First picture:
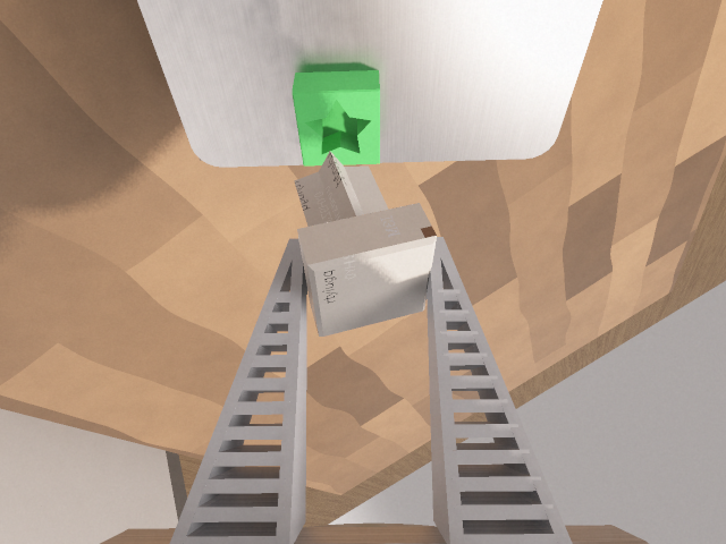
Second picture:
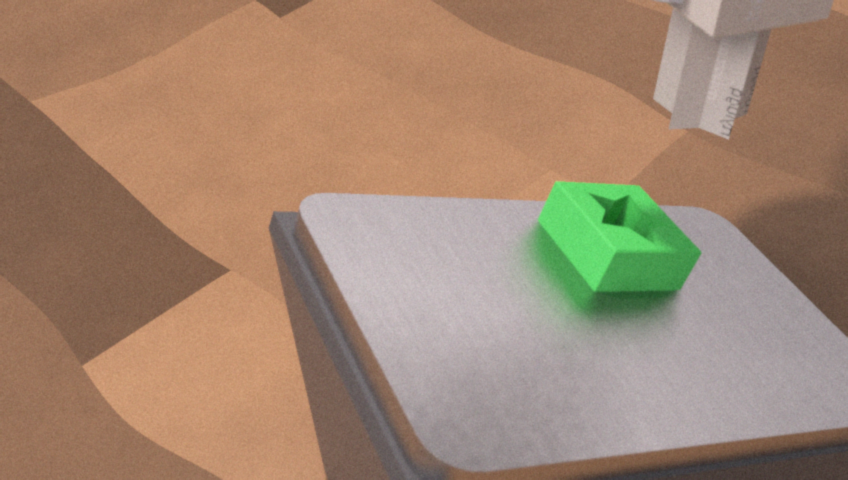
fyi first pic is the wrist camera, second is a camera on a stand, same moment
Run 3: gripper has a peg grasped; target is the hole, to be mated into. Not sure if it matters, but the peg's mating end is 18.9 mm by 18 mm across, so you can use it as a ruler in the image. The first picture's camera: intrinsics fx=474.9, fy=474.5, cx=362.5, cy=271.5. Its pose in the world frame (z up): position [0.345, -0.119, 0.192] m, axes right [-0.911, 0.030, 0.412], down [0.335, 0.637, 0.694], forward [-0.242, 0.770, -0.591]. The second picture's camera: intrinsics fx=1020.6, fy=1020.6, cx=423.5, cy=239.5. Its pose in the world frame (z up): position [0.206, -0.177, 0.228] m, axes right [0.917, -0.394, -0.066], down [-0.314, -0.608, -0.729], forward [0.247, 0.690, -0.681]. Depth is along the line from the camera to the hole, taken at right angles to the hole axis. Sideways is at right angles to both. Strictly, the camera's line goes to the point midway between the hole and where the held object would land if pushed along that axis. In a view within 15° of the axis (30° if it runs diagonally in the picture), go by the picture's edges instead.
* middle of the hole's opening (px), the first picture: (338, 131)
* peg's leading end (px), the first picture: (332, 182)
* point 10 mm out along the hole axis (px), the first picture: (337, 151)
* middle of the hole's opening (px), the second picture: (628, 215)
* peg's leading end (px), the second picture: (699, 113)
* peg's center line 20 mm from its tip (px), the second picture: (722, 23)
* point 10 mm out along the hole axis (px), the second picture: (648, 177)
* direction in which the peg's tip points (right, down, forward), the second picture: [-0.05, 0.78, 0.62]
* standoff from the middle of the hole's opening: 28.2 mm
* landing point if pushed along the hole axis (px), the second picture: (640, 226)
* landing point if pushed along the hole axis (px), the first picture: (336, 119)
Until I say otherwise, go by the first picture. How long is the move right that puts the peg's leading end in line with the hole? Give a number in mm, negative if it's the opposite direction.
1.0
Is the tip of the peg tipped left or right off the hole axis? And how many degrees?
left, 16 deg
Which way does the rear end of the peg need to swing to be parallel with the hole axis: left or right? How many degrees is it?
left, 16 deg
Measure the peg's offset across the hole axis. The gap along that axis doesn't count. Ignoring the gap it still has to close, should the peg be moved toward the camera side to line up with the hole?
No
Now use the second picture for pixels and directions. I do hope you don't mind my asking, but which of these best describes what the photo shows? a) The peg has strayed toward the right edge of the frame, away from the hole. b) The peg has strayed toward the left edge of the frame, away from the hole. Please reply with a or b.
a
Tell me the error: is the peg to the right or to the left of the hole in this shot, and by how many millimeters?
To the right, 3.2 millimeters
